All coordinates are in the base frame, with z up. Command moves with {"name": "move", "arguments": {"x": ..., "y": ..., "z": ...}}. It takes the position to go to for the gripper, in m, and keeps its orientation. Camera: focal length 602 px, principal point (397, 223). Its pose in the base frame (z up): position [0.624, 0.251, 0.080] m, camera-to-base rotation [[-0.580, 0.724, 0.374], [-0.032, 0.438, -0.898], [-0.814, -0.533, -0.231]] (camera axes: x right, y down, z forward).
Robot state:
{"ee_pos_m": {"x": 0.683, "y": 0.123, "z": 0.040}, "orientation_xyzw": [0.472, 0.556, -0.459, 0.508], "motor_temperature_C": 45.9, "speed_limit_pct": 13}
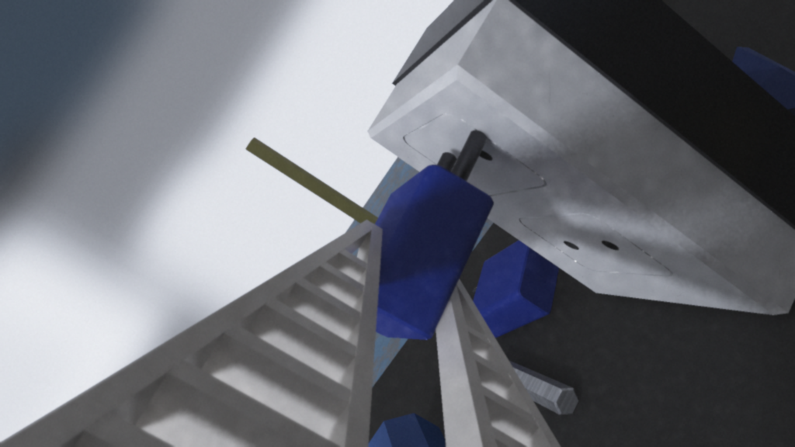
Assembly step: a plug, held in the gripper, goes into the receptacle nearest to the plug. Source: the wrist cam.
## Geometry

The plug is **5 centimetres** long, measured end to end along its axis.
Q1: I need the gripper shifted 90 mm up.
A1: {"name": "move", "arguments": {"x": 0.683, "y": 0.123, "z": 0.130}}
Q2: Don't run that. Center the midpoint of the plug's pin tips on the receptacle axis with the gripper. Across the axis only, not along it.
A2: {"name": "move", "arguments": {"x": 0.689, "y": 0.114, "z": 0.034}}
